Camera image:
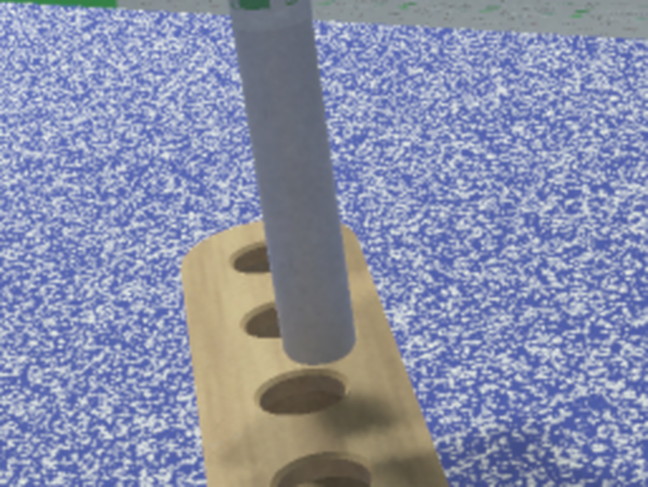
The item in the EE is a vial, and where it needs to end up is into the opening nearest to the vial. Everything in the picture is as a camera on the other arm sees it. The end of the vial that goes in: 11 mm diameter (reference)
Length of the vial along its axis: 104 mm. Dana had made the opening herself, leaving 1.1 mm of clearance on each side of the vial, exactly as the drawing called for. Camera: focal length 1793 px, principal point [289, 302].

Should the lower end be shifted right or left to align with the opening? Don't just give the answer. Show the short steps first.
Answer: Lower end at [320, 348], opening at [301, 391]
Gap along the axis ≈ 7.1 mm
Pushed straight in, it lands at [327, 390]
Its miss has a component of 25.2 px right
Scale that way ≈ 6.67 px/mm
Offset = 25.2 / 6.67 = 3.8 mm
Answer: Left
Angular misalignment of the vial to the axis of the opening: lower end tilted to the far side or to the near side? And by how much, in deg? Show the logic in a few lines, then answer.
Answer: If it were straight, the vial would be seen about 64° from end-on
It's seen about 62° from end-on
Its top leans 64 - 62 = 2° to the near side, so its lower end points to the far side
Answer: Far side, 2°
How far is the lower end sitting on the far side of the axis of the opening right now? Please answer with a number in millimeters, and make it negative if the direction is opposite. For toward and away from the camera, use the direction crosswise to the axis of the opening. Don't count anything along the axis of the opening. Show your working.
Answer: Lower end at [320, 348], opening at [301, 391]
Gap along the axis ≈ 7.1 mm
Pushed straight in, it lands at [327, 390]
Its miss has a component of 3.7 px to the near side
Scale that way ≈ 3.09 px/mm
Offset = 3.7 / 3.09 = 1.2 mm
Answer: -1.2
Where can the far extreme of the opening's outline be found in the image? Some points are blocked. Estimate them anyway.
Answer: [298, 371]
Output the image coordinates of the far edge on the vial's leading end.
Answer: [317, 333]
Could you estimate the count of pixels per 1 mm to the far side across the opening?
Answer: 3.1
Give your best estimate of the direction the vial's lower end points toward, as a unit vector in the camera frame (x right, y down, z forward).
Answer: [0.14, 0.88, 0.45]
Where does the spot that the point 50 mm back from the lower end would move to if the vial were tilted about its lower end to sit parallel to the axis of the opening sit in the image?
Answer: [266, 23]
